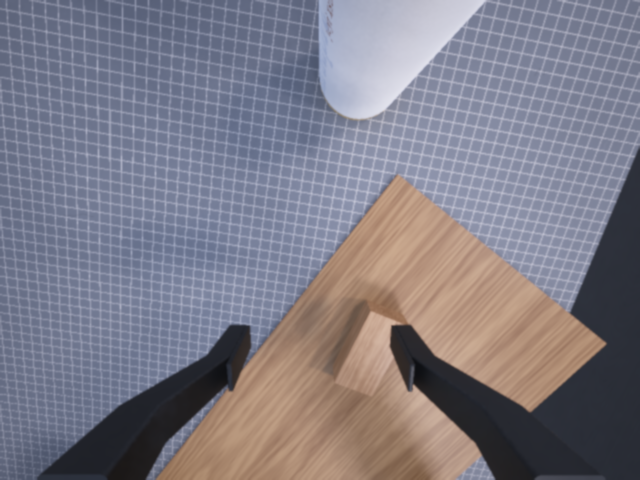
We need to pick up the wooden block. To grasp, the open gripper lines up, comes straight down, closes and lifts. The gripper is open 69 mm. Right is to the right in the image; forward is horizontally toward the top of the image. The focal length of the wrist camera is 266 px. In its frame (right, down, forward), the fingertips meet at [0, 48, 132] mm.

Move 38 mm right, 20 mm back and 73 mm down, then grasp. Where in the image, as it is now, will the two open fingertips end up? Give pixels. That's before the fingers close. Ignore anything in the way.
[324, 305] and [413, 305]

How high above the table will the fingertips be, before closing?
5 mm

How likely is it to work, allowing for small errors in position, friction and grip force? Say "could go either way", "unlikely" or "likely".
unlikely

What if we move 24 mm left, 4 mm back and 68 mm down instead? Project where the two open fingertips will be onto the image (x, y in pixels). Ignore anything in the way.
[243, 288] and [335, 288]

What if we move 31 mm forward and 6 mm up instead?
[244, 281] and [398, 281]

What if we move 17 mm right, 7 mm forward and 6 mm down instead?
[285, 317] and [420, 317]

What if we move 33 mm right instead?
[318, 335] and [457, 335]

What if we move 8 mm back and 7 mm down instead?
[255, 342] and [385, 342]

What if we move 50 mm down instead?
[269, 293] and [371, 293]

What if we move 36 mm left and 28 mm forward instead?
[171, 282] and [317, 282]

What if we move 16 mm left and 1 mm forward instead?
[218, 333] and [357, 333]
